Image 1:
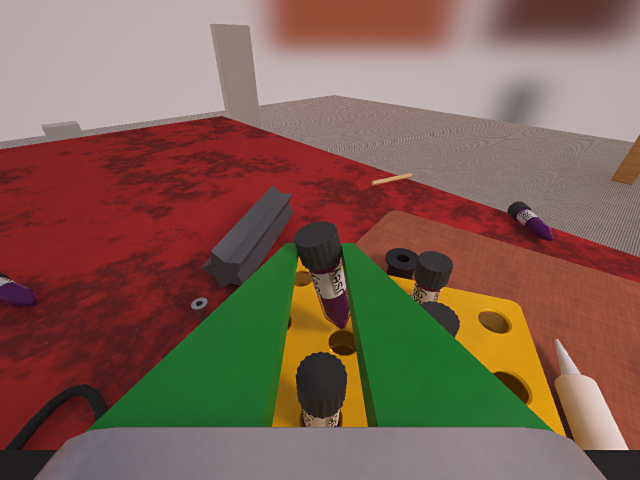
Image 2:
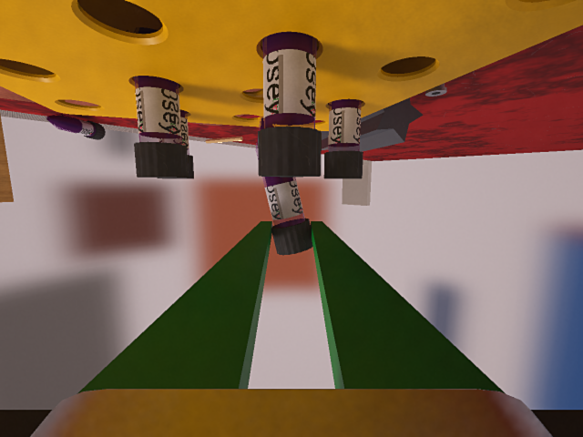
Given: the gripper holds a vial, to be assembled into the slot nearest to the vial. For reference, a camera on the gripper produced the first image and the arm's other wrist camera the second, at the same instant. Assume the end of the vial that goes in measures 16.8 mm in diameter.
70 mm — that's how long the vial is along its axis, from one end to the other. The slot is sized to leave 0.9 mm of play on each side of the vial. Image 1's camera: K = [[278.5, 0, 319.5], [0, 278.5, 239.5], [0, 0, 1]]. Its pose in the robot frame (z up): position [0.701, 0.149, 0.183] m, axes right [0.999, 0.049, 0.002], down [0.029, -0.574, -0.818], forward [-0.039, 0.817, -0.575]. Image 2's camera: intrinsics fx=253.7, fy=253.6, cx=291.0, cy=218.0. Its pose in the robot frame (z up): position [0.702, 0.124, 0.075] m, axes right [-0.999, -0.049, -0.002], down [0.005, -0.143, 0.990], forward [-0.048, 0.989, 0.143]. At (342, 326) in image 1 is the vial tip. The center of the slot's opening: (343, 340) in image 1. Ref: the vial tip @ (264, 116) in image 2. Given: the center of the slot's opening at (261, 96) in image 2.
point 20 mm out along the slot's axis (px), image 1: (345, 319)
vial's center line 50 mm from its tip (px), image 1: (324, 265)
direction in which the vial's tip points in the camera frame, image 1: [0.23, 0.80, 0.56]
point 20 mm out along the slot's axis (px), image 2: (262, 139)
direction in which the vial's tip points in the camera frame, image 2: [-0.23, -0.96, -0.14]
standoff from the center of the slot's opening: 8.4 mm
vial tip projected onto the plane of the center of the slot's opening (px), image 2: (264, 99)
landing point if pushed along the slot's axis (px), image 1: (341, 335)
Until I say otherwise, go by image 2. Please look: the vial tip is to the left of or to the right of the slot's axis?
right
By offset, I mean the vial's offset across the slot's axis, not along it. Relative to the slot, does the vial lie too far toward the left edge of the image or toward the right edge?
It lies too far toward the right edge.
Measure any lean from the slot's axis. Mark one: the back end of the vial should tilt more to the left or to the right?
left
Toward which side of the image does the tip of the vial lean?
Left
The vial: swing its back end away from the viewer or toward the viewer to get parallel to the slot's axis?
away
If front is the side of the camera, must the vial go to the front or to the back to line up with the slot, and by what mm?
To the front, 3.9 mm.
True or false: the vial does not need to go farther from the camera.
True
